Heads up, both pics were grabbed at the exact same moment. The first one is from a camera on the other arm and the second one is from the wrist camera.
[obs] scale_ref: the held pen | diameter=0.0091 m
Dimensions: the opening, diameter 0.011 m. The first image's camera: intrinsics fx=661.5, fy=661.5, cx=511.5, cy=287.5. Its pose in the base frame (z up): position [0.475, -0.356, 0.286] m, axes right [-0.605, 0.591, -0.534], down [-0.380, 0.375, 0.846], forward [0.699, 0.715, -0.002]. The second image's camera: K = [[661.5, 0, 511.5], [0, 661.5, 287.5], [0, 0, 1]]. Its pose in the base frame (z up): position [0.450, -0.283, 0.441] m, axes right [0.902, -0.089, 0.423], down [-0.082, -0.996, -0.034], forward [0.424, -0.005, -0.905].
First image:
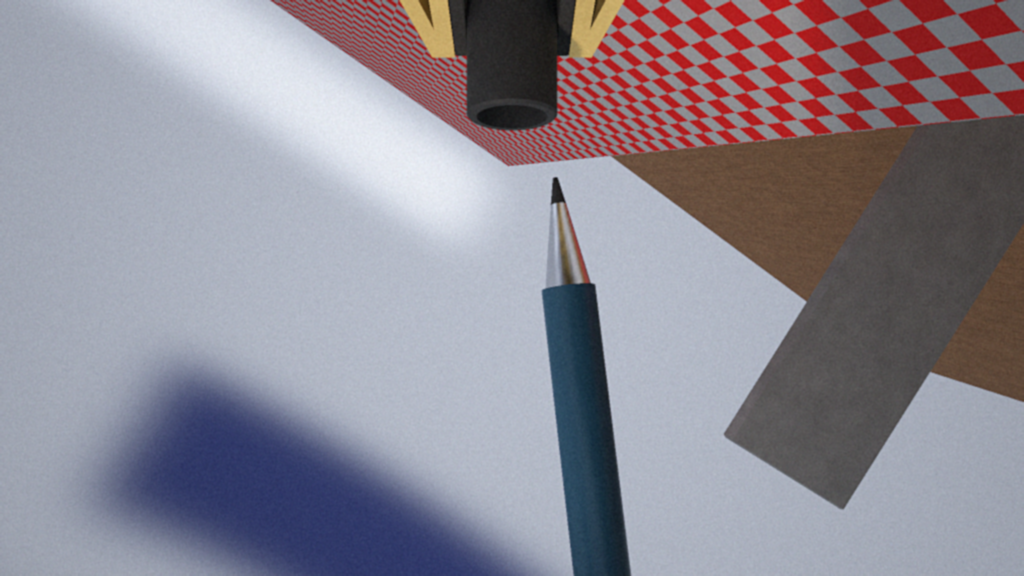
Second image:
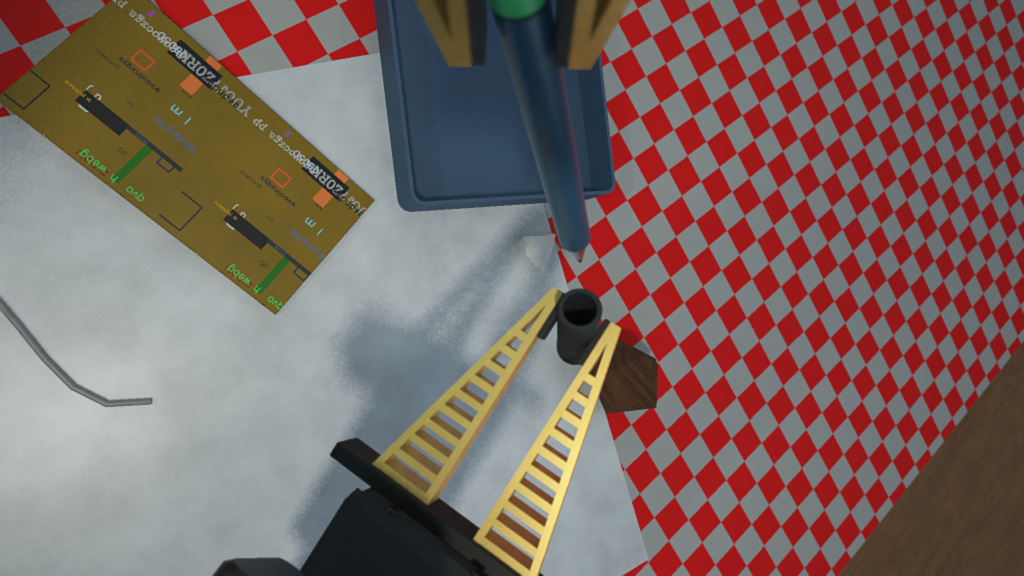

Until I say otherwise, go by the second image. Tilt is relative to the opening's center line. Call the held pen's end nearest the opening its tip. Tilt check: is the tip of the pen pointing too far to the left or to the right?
right

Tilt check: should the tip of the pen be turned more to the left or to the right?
left

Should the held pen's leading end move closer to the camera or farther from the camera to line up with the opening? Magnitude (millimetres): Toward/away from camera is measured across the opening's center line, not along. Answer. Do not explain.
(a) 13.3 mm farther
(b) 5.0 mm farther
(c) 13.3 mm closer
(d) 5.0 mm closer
c

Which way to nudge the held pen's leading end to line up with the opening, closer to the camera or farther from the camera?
closer
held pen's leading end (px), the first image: (555, 177)
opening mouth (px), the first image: (511, 117)
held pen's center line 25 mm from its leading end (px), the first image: (572, 323)
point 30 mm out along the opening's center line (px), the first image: (511, 311)
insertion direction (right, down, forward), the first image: [0.00, -1.00, 0.07]
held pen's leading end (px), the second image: (580, 261)
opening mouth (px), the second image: (580, 309)
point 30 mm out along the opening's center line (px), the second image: (584, 277)
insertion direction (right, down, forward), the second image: [0.06, 0.31, 0.95]
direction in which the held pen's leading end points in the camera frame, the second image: [0.18, 0.32, 0.93]
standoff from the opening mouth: 6.8 mm
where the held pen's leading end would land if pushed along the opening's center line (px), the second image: (579, 268)
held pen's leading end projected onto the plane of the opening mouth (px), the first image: (555, 138)
